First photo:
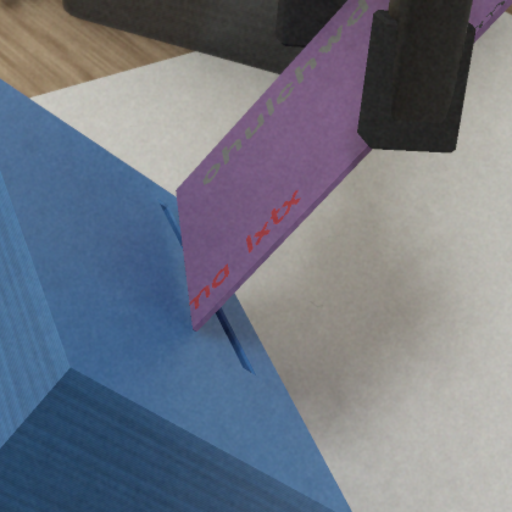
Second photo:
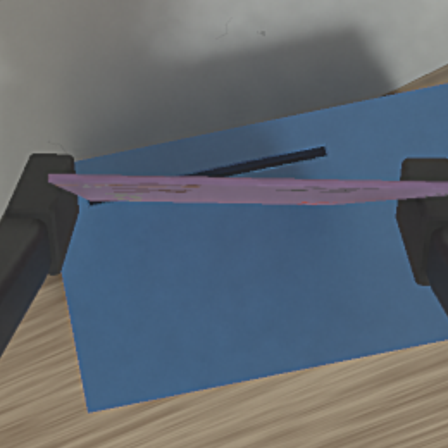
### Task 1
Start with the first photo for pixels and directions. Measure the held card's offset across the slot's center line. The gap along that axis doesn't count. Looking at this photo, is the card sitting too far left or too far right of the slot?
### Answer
It's sitting too far left.
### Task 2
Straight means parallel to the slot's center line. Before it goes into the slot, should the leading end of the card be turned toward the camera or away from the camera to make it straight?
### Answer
toward
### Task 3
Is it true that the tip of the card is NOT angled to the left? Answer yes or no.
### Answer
no
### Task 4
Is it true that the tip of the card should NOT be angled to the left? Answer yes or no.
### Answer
yes
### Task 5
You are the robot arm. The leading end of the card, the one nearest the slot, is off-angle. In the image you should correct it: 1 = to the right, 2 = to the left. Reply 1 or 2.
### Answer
1
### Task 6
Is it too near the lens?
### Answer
Yes
